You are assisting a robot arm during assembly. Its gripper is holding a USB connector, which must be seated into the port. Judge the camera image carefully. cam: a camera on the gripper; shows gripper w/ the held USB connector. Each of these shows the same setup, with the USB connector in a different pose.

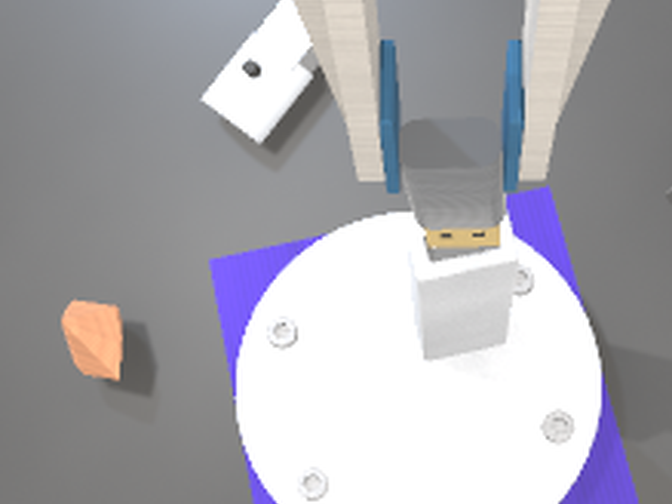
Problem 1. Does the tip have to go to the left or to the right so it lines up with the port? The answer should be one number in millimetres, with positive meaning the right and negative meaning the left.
0

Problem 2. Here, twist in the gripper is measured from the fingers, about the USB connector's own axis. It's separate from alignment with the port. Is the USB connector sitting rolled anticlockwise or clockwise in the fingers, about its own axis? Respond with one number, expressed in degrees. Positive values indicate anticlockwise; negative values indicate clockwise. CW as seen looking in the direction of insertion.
0

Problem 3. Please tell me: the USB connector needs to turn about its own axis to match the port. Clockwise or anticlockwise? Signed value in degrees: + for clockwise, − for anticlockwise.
-13

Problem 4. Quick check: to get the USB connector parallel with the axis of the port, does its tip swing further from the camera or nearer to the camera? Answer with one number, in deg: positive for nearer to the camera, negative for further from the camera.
1
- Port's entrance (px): (462, 242)
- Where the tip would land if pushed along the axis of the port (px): (463, 249)
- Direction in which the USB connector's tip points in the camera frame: [0.07, 0.30, 0.95]

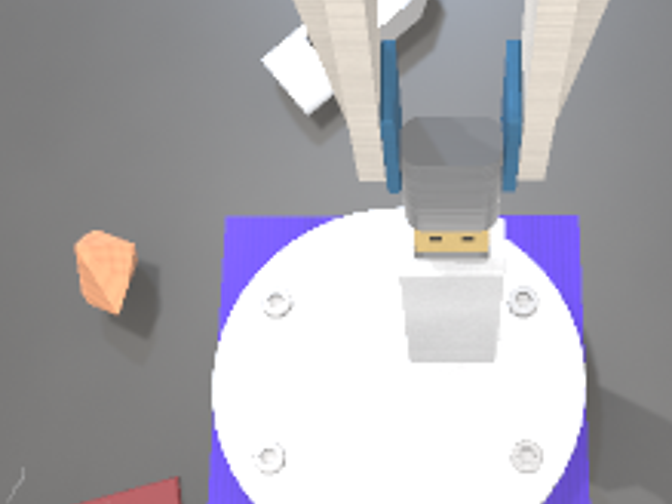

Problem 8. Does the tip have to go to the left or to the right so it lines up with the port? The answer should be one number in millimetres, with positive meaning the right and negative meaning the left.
0

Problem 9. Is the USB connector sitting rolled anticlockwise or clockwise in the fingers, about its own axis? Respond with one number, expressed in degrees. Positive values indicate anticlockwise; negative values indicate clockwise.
0

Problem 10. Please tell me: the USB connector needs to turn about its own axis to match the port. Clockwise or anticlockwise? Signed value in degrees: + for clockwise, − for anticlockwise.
0

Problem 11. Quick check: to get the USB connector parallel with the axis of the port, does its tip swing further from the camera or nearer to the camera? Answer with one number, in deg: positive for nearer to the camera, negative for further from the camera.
0
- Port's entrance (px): (451, 245)
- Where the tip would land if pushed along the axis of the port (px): (451, 245)
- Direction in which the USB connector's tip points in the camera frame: [0.00, 0.33, 0.94]

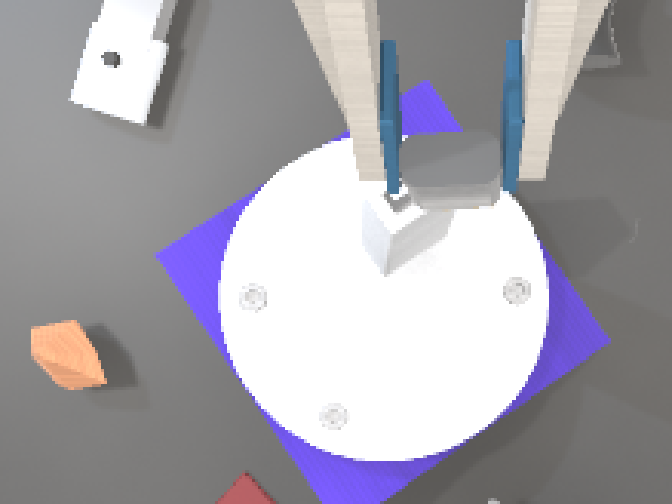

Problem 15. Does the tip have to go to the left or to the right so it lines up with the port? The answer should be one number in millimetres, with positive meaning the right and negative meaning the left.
-5

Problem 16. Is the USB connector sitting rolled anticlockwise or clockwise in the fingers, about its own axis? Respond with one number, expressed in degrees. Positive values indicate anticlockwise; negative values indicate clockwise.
3

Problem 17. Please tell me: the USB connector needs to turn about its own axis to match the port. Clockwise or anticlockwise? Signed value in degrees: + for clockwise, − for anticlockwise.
-32

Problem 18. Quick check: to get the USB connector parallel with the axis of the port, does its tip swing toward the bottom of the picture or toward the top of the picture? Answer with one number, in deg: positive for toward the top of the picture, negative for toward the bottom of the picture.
-5
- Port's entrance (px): (415, 186)
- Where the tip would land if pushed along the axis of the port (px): (444, 232)
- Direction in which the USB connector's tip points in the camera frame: [0.04, 0.05, 1.00]

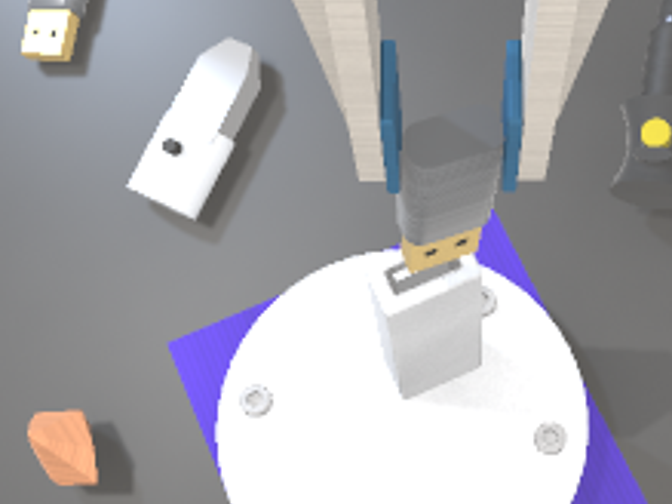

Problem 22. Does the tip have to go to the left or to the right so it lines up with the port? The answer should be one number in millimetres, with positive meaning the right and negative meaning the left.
-3

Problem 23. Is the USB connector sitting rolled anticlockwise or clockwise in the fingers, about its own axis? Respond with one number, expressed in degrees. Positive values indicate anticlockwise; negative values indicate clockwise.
22

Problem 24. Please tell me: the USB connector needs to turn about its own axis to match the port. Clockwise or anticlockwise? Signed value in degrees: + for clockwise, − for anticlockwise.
-3

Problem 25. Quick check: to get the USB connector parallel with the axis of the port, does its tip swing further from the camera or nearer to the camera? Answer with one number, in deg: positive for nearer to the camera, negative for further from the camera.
-3
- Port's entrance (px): (422, 269)
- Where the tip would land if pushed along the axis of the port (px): (440, 267)
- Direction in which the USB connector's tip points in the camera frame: [-0.07, 0.41, 0.91]

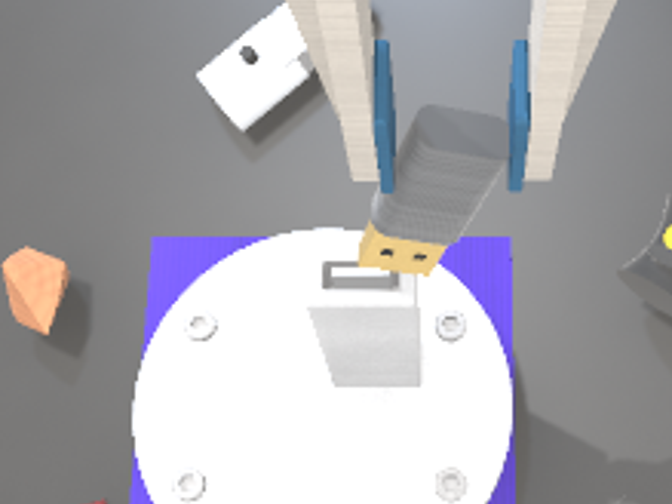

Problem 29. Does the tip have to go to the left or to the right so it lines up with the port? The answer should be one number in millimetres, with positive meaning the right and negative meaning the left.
-6

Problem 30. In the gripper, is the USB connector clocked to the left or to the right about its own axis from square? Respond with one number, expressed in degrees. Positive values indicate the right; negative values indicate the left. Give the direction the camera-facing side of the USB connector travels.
2

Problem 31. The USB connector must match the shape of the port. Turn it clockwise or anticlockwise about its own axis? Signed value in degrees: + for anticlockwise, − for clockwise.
0

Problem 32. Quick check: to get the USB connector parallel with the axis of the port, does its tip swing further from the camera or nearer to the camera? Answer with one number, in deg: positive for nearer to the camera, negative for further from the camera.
-7
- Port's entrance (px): (360, 275)
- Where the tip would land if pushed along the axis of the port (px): (394, 265)
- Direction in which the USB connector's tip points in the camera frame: [-0.31, 0.47, 0.83]

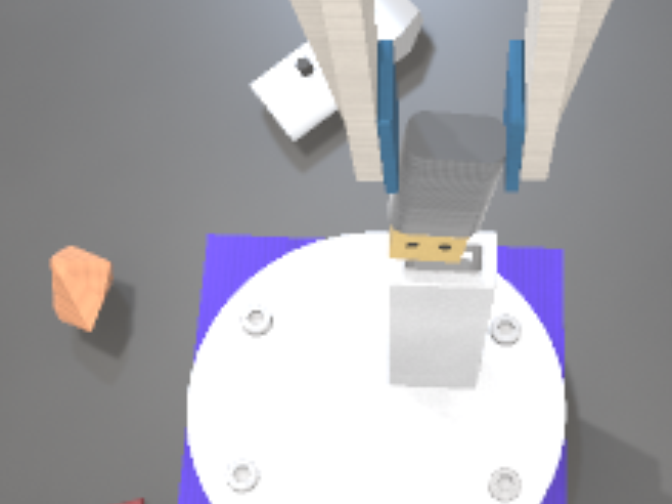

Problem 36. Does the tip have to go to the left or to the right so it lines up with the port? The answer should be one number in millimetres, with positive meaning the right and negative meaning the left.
3

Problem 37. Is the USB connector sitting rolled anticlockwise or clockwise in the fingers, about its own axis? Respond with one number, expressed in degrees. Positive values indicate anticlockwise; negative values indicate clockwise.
0

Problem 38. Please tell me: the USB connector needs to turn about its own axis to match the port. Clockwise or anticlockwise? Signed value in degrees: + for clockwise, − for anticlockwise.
2

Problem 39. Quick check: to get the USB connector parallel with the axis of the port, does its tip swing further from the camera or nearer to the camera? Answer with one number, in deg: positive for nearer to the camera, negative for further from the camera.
-1
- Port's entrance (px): (443, 257)
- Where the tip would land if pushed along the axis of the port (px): (423, 255)
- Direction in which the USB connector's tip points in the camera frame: [-0.15, 0.39, 0.91]

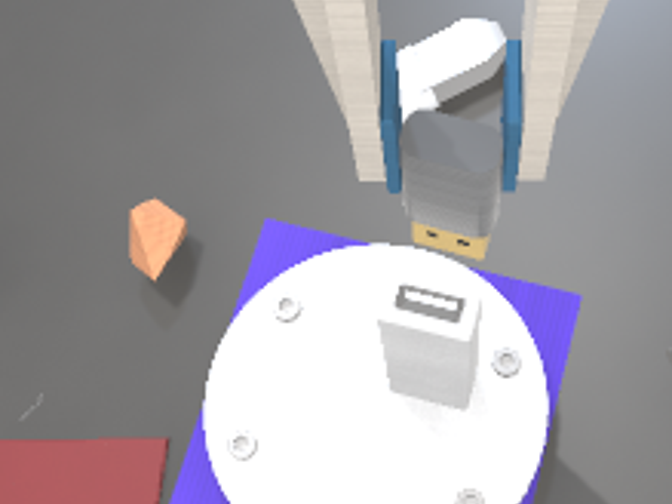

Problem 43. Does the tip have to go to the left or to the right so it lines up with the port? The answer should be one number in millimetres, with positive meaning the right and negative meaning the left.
-4

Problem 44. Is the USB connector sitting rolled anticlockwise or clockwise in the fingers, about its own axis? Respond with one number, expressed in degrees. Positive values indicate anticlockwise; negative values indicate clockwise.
-16

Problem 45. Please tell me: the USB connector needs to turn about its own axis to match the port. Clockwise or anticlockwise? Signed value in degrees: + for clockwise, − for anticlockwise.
-2

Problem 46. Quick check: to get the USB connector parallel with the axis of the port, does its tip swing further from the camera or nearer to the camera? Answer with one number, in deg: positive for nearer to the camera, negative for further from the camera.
0
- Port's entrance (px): (429, 303)
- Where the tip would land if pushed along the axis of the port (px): (451, 290)
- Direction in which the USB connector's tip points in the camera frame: [0.00, 0.33, 0.94]

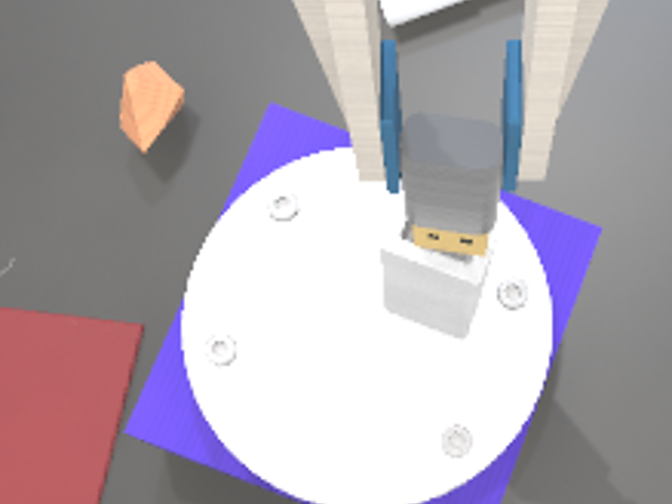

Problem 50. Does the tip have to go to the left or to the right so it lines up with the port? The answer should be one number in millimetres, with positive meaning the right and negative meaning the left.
-2

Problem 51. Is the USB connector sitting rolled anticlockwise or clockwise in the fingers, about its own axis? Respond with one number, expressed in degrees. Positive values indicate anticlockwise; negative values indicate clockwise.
-9

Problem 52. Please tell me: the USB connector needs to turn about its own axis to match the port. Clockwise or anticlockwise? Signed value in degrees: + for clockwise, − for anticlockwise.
12

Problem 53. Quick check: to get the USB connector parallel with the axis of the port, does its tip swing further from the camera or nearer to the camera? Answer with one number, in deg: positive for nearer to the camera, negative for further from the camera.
-7
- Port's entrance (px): (439, 237)
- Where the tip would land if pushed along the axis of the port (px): (451, 241)
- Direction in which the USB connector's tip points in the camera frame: [0.00, 0.33, 0.94]
